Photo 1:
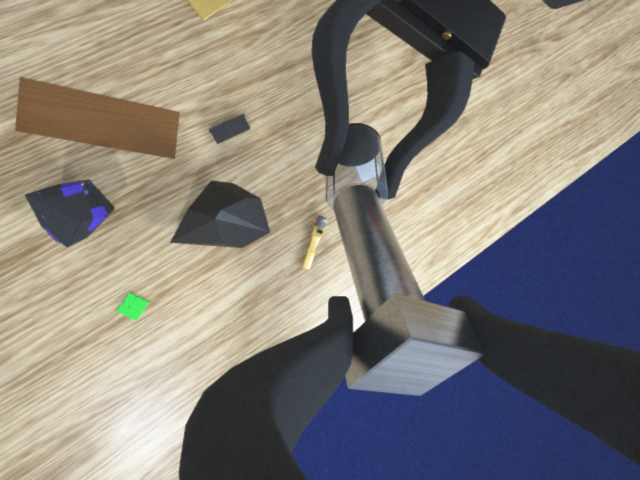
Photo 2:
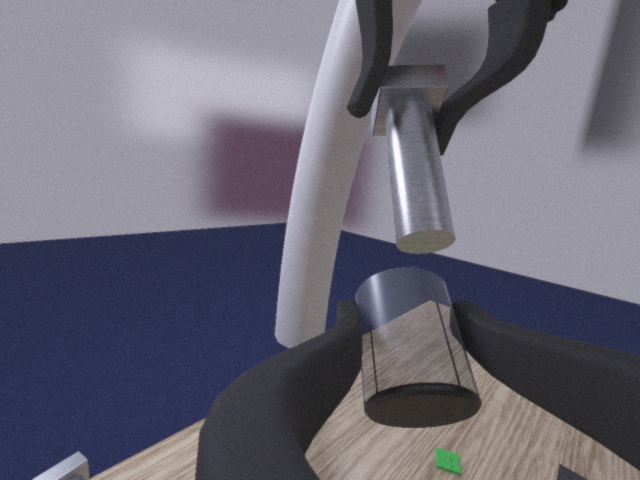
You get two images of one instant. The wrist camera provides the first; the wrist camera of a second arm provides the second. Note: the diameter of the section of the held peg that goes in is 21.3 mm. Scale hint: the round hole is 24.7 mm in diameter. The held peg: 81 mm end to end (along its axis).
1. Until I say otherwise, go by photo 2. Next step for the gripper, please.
Tilt the held peg's rear end 6.0 degrees left and 16.7 degrees to the far side, pivoting on its tip. Shift the held peg 13.2 mm left and 7.9 mm to the far side. Then slide it straight in.
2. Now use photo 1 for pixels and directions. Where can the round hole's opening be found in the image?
(356, 198)
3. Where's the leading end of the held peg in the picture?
(355, 204)
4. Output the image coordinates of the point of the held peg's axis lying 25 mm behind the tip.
(368, 240)
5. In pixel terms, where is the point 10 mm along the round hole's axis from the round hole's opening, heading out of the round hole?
(357, 213)
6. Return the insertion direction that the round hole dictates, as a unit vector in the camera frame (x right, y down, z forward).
[0.01, -0.86, 0.52]
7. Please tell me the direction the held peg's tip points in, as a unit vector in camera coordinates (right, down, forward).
[-0.14, -0.68, 0.72]
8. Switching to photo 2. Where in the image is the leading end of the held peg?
(425, 242)
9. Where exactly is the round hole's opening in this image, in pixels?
(399, 294)
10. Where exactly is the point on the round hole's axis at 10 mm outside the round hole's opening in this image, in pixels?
(395, 273)
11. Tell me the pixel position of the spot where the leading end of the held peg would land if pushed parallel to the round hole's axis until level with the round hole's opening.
(434, 275)
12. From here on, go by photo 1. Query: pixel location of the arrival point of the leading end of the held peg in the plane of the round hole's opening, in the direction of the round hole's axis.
(354, 178)
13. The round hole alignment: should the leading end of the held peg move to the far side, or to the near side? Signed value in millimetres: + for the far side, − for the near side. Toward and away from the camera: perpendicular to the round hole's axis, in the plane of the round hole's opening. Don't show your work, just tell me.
15.4
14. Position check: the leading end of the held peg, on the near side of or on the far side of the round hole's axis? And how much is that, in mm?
15.4 mm to the near side
